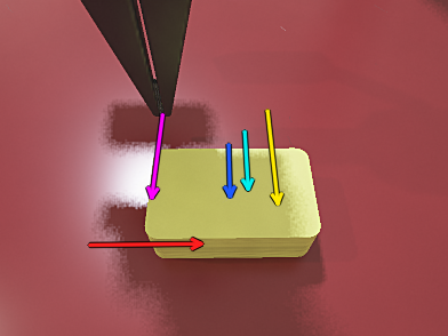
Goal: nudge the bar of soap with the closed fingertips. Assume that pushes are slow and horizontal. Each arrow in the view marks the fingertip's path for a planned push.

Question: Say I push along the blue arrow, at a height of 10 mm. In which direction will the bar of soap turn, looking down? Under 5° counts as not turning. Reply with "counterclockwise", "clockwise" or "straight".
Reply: straight
